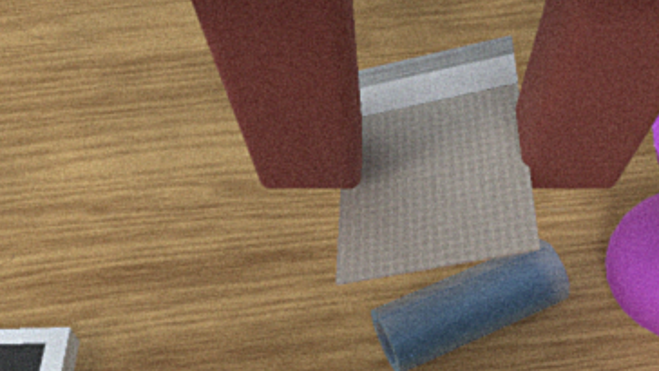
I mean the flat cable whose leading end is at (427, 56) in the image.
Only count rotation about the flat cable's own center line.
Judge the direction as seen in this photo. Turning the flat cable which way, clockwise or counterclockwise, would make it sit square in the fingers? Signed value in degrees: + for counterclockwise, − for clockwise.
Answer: -17
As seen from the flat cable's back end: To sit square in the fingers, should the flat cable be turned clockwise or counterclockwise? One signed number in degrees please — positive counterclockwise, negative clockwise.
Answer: -17
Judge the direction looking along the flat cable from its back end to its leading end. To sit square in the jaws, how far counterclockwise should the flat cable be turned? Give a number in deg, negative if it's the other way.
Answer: -17
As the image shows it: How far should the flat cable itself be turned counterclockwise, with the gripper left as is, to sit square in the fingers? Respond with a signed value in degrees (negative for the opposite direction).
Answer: -17
